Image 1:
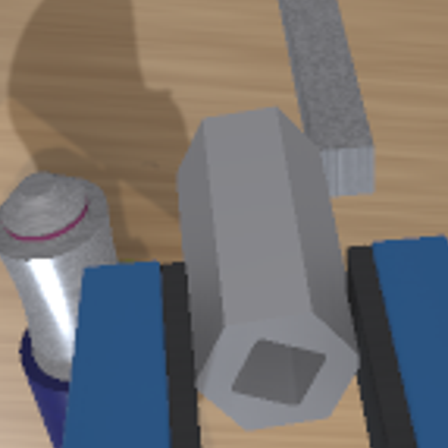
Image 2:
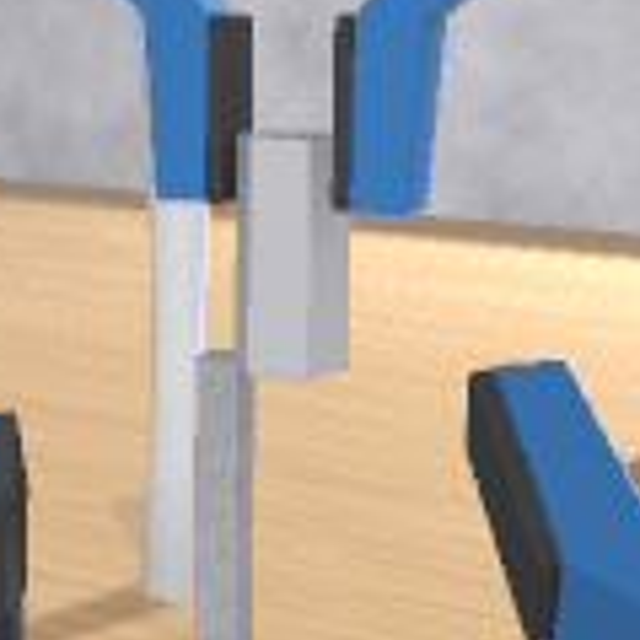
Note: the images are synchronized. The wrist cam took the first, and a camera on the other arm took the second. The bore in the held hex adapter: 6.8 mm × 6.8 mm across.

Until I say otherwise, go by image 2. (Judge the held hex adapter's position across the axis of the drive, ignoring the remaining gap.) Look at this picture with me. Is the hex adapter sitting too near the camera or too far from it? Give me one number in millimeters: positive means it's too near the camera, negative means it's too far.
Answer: +6.3 mm
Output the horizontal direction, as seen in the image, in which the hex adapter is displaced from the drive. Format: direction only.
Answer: right
